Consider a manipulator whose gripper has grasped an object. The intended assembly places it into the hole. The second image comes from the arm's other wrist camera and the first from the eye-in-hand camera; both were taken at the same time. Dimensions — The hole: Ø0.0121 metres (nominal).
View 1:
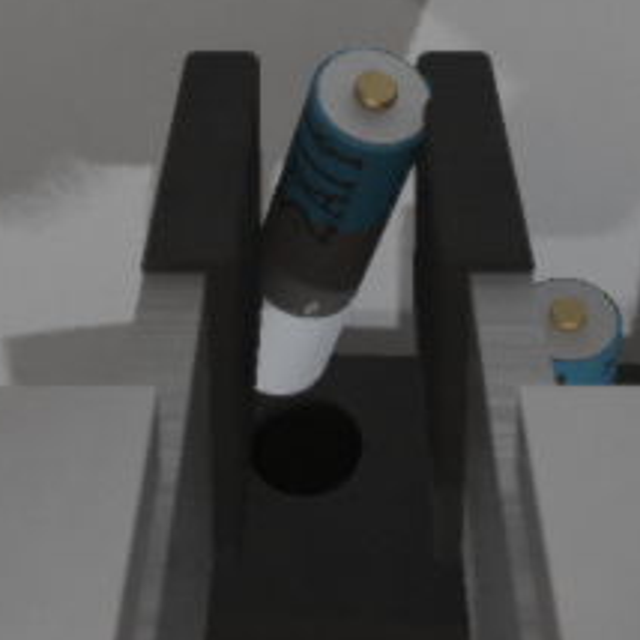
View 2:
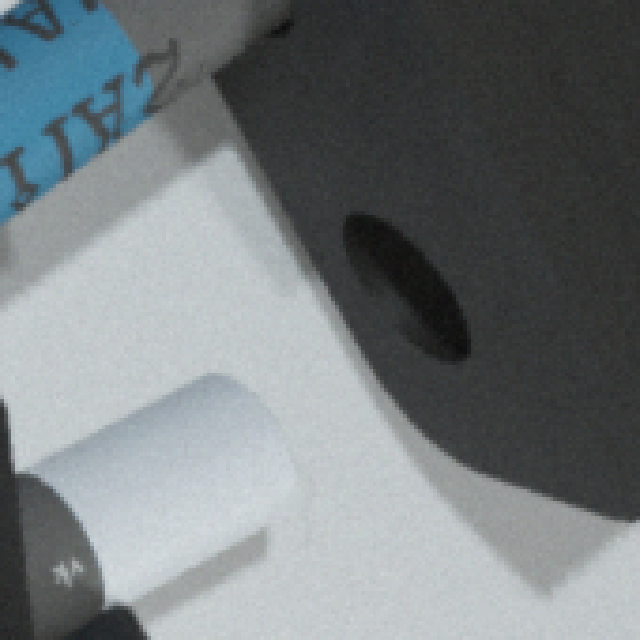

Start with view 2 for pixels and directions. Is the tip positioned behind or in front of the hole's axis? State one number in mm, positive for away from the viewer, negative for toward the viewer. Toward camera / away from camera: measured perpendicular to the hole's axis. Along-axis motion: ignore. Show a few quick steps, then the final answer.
View 2: tip at (247, 443), hole at (405, 288)
View 1: tip at (275, 348), hole at (305, 445)
Let g be the gap along the axis, d the offset away from view 2's camera, and s the offset downward in view 2
s ≈ 1.7 mm
In view 2 it looks 14.2 mm out along the axis: 0.93 g + 0.38 d = 14.2
In view 1 it looks 9.5 mm out along the axis: 0.55 g + 0.78 d - 0.31 s = 9.5
Solving: g = 14.1 mm, d = 2.9 mm
Answer: 2.9

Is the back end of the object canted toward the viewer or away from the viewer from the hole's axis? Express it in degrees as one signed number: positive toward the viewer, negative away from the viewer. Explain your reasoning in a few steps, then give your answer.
If it were straight, the object would be seen about 73° from end-on
It's seen about 61° from end-on
Its back end leans 73 - 61 = 12° toward the viewer, so its tip points away from the viewer
Answer: 12

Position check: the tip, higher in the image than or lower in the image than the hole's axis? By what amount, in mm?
lower, 1.7 mm
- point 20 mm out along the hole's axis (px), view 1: (302, 329)
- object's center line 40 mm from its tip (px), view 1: (363, 123)
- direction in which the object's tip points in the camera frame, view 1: [-0.21, 0.62, 0.75]
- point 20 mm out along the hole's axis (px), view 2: (171, 467)
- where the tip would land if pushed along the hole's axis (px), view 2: (408, 320)
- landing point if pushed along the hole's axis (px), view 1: (278, 428)

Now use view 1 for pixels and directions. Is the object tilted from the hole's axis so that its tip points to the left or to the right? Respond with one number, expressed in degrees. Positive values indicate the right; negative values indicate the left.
-12

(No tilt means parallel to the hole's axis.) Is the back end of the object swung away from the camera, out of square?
No

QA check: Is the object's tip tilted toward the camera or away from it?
The tip is tilted 8° away from the camera.
